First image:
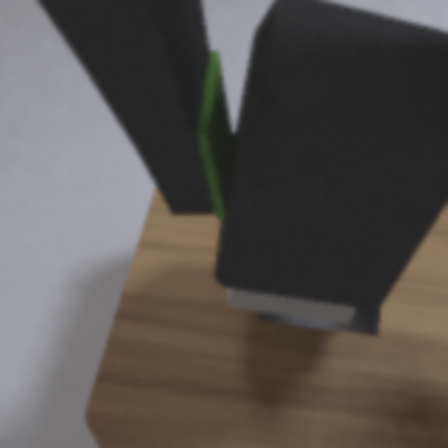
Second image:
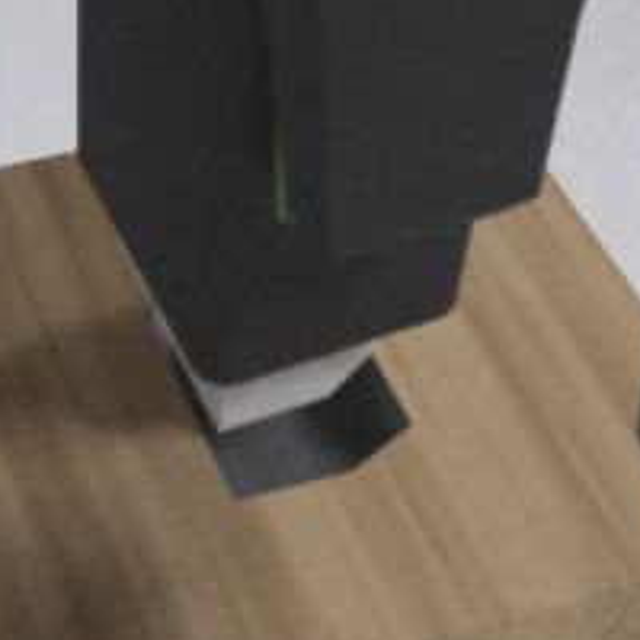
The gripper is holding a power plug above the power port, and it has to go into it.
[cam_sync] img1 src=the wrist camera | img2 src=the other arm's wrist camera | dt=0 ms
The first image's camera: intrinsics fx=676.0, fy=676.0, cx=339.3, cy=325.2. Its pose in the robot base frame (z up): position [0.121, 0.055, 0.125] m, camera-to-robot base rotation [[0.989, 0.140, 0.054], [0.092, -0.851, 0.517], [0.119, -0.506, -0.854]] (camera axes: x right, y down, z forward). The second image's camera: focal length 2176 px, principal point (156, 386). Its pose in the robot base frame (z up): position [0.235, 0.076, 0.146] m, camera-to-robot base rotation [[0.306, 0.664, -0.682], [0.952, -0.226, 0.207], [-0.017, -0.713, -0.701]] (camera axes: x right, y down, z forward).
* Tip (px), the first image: (290, 277)
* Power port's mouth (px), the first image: (323, 290)
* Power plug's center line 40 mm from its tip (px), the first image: (359, 99)
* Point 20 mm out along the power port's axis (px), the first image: (336, 216)
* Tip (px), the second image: (254, 308)
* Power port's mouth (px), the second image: (284, 384)
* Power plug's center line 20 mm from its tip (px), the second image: (271, 130)
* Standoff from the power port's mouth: 2.9 mm
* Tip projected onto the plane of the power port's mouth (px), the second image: (253, 336)
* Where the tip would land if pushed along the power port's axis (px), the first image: (289, 287)
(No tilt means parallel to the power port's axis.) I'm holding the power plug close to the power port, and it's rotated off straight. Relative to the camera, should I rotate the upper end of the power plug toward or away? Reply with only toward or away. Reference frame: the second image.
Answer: away
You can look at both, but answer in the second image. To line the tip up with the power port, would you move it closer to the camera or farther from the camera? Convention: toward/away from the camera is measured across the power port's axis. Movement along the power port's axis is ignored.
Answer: Closer
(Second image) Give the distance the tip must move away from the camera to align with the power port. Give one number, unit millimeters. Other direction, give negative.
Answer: -5.4
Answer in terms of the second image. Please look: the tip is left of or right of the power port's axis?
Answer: Left
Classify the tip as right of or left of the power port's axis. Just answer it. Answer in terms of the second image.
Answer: Left
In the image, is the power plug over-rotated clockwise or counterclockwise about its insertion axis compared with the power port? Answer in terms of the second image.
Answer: counterclockwise
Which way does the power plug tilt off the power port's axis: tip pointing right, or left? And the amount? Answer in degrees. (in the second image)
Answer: Left, 3°
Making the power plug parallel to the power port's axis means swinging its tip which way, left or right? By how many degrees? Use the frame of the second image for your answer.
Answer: Right, 3°
